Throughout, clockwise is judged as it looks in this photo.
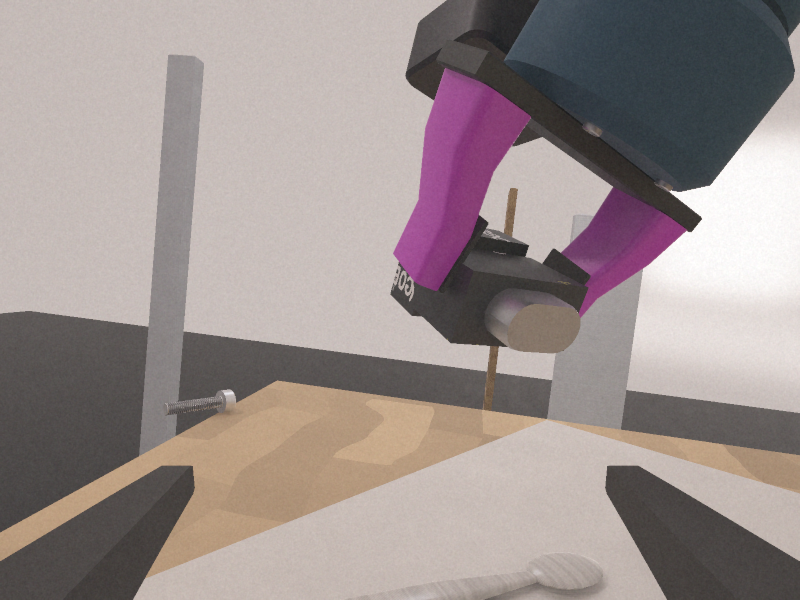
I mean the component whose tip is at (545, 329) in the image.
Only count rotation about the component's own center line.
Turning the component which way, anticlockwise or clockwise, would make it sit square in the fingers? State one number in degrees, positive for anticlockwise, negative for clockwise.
-13
